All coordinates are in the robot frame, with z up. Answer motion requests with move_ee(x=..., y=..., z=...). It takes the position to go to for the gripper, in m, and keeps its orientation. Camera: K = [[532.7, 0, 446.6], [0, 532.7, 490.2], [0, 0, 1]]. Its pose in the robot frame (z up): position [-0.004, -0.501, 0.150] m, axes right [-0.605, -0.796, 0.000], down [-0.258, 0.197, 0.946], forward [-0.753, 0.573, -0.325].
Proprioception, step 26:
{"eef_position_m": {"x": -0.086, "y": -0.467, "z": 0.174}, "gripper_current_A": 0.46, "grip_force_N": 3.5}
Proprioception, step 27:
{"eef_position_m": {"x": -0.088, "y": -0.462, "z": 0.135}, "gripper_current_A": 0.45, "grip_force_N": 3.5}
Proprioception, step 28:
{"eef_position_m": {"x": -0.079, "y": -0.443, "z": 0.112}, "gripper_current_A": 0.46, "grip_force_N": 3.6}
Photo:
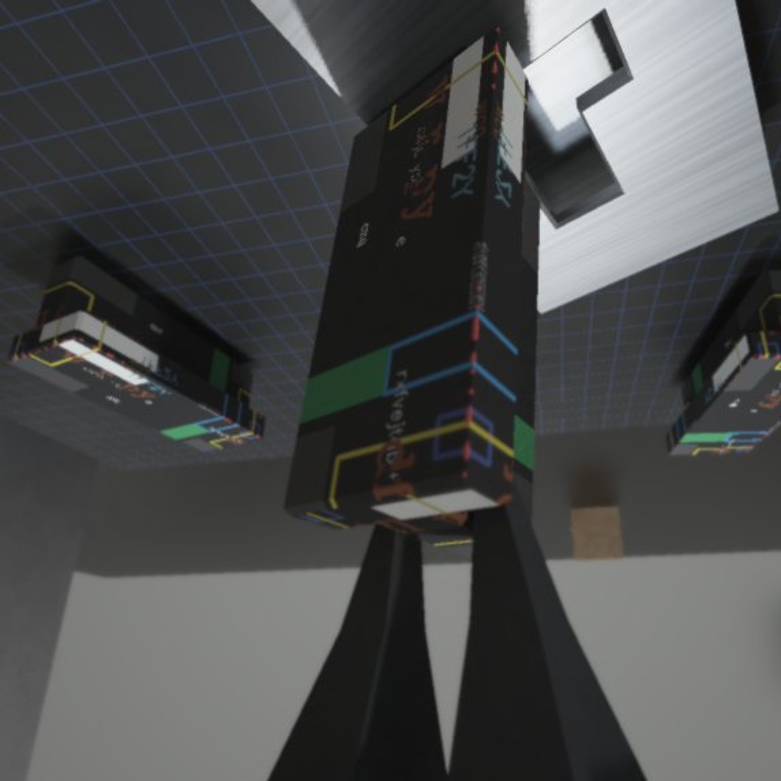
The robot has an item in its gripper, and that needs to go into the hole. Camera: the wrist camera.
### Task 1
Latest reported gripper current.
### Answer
0.46 A
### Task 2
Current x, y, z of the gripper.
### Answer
{"x": -0.079, "y": -0.443, "z": 0.112}
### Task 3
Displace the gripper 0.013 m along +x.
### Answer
move_ee(x=-0.066, y=-0.443, z=0.112)
